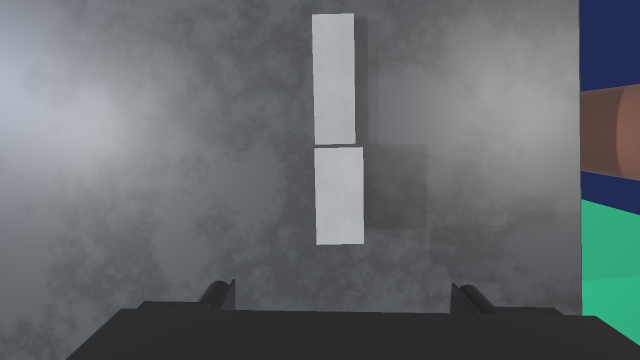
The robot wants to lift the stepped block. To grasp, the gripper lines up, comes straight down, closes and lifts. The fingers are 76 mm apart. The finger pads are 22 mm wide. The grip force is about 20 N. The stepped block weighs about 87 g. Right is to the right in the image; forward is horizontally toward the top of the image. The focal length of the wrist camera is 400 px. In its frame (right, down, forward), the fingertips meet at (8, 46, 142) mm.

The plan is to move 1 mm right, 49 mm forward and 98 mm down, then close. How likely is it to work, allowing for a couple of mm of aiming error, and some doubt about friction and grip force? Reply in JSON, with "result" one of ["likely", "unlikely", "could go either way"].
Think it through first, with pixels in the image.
Open fingertips: (270, 152) and (400, 154)
Their height above the table: 32 mm
Way in: clear.
The fingers overlap it by 24 mm from their tips.
Width at the pads: 25 mm
Once gripped, the pads press on it head-on.
Weight: about 87 g
Center of mass: (336, 161), 5 mm horizontally from the middle of where it's gripped
The pads can hold that.
Answer: {"result": "likely"}
